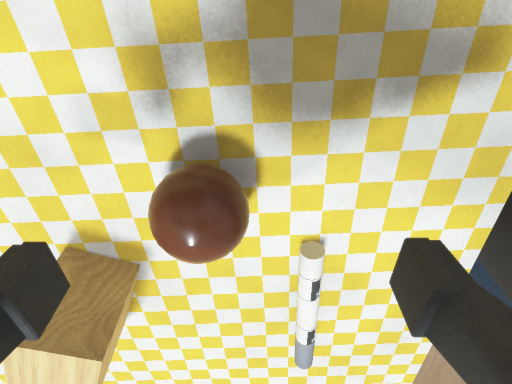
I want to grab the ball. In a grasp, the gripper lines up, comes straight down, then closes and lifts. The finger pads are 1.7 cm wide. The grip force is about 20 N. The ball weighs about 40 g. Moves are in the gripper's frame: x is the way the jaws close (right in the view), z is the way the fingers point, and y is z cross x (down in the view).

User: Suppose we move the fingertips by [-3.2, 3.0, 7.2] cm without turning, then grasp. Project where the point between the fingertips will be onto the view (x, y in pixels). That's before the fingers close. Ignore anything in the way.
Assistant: [182, 199]

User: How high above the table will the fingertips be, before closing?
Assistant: 1.3 cm

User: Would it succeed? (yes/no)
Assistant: yes
